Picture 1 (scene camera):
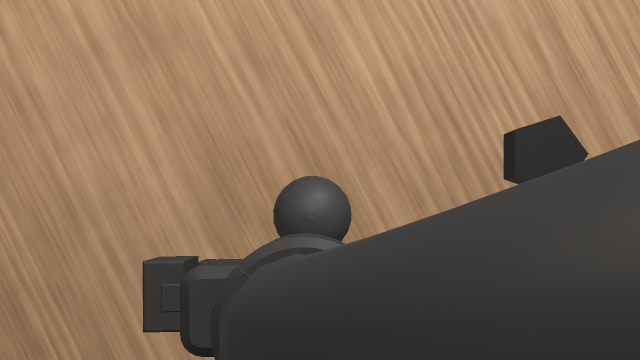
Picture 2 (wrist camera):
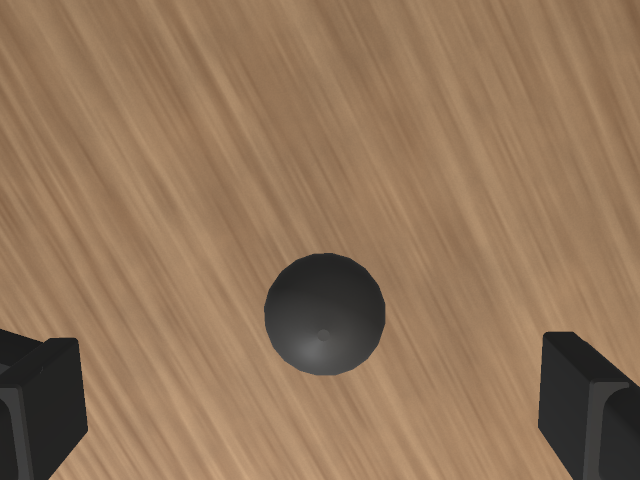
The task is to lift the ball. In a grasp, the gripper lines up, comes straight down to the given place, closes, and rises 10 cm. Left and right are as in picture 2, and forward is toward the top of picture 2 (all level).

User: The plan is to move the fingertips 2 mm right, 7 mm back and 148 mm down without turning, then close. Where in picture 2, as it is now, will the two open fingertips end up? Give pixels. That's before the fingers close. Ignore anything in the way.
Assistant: [223, 261] and [433, 258]

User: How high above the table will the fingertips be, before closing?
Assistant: 29 mm

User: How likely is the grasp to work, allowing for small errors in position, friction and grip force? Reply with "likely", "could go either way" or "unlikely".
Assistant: could go either way

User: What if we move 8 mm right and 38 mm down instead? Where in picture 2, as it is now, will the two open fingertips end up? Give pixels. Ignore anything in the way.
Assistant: [167, 327] and [519, 322]

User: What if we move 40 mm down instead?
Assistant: [143, 324] and [490, 320]
